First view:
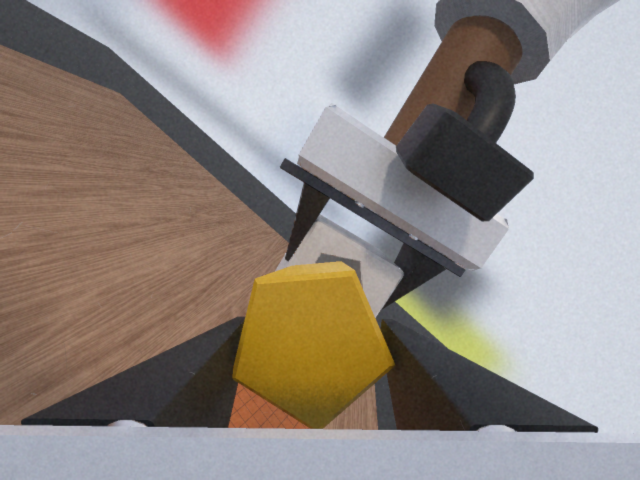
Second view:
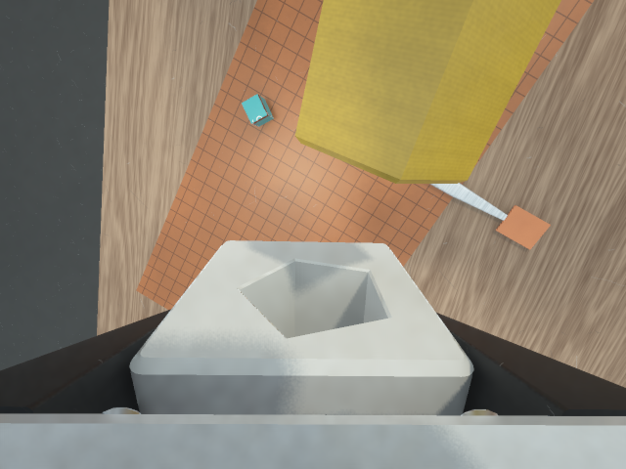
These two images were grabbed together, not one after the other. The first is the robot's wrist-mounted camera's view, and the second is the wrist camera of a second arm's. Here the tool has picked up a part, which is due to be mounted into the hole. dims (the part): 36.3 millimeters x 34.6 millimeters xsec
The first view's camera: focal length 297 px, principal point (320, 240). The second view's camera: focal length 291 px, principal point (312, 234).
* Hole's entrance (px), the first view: (334, 283)
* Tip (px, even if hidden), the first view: (319, 297)
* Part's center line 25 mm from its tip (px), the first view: (317, 307)
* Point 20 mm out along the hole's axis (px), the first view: (339, 297)
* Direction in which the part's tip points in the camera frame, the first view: [0.03, 0.04, 1.00]
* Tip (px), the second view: (376, 157)
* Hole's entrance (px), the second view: (315, 289)
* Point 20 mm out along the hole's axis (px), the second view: (318, 212)
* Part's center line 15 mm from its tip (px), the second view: (403, 82)
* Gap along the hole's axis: 32.7 mm
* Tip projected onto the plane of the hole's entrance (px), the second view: (364, 289)
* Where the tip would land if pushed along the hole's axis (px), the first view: (315, 273)
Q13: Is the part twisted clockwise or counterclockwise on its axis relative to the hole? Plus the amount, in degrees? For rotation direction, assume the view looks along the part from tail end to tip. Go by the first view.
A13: 18° counterclockwise
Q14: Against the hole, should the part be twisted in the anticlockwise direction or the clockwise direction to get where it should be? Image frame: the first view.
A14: clockwise
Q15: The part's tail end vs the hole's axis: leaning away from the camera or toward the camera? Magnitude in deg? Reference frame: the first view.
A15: 16° toward
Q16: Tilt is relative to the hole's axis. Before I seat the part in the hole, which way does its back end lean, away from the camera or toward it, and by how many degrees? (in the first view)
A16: Toward the camera, by 16 degrees.
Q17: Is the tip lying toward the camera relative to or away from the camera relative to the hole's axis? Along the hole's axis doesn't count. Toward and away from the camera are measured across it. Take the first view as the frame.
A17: Toward
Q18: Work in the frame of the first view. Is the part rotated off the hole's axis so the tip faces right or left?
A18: Right
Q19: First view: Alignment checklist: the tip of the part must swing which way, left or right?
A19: left
